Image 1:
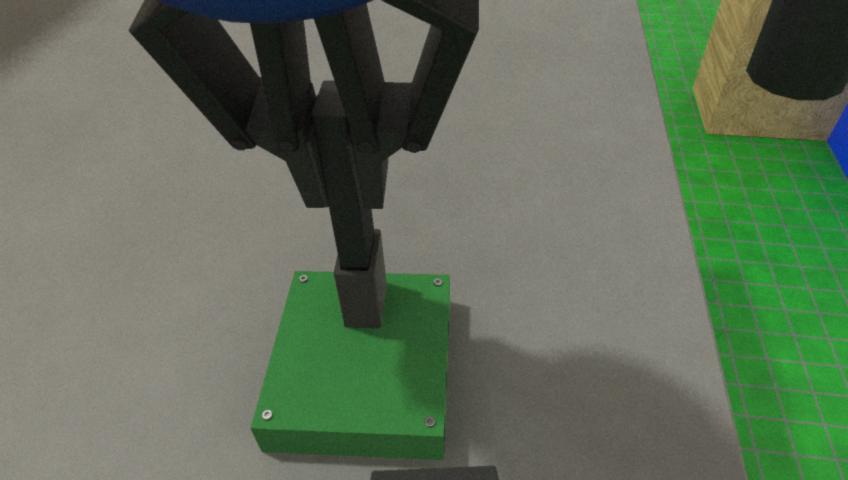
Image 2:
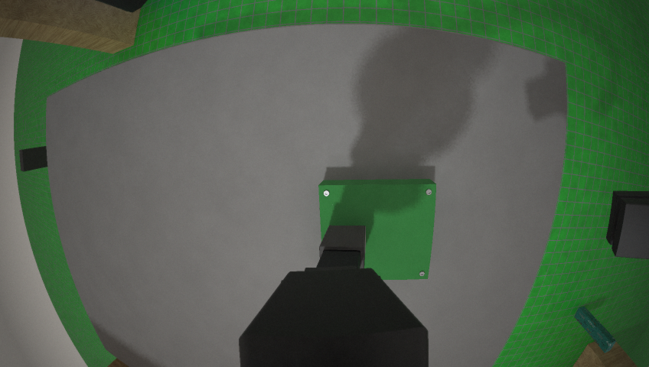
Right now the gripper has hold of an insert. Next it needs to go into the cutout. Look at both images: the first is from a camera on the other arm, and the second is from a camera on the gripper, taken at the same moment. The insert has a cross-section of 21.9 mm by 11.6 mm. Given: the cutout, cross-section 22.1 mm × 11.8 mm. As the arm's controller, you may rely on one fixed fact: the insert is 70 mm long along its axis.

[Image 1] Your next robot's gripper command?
It's lined up and straight, so push it straight in.
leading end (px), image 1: (357, 247)
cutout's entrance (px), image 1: (357, 250)
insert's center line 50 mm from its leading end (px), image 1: (342, 148)
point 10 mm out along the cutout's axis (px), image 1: (355, 233)
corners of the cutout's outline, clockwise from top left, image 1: (347, 231), (375, 232), (368, 270), (339, 270)
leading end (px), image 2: (341, 260)
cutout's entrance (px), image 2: (341, 258)
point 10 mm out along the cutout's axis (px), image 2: (339, 267)
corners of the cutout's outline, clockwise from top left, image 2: (322, 249), (360, 250), (360, 267), (323, 266)
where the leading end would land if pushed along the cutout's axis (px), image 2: (341, 258)
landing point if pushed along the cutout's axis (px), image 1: (357, 250)
